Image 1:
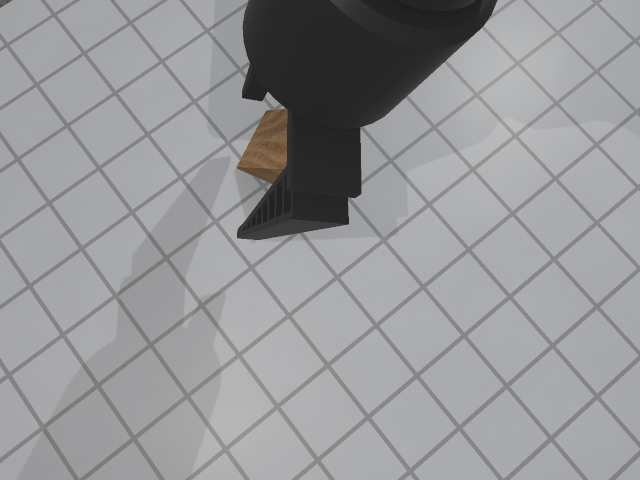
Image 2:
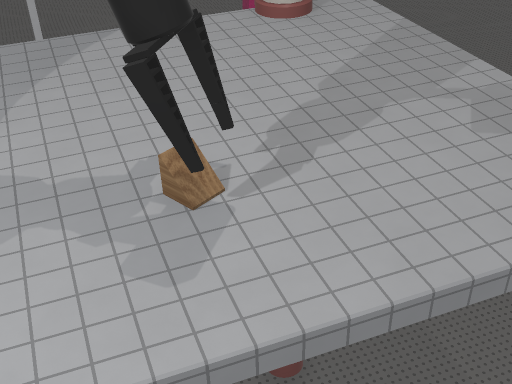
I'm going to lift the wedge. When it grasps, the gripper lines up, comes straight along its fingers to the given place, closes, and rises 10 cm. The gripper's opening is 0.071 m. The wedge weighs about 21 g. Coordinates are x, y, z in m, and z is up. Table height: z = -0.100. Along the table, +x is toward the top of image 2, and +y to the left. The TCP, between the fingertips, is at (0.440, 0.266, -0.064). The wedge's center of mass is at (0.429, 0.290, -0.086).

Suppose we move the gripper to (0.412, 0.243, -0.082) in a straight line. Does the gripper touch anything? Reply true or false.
false
